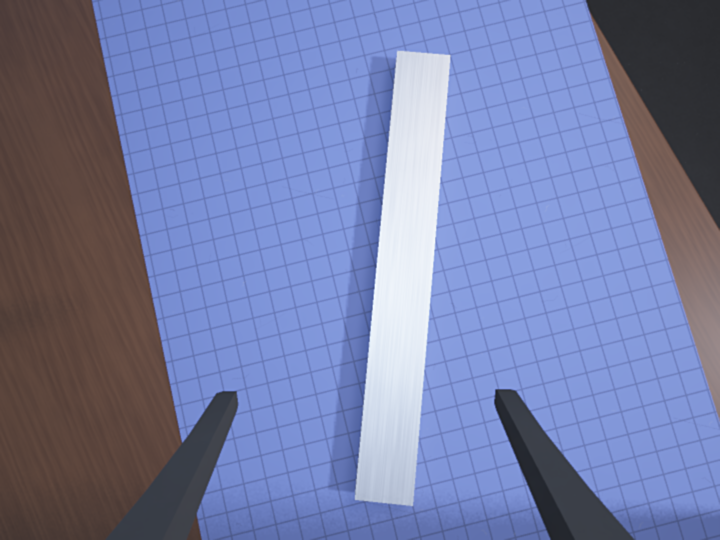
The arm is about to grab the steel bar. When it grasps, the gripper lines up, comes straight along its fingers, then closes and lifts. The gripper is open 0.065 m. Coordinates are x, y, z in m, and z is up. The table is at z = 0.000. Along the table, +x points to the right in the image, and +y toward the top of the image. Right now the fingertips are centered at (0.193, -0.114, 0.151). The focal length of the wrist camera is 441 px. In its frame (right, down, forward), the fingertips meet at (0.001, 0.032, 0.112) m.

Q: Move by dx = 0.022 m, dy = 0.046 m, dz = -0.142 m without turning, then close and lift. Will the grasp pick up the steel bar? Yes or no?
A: Yes
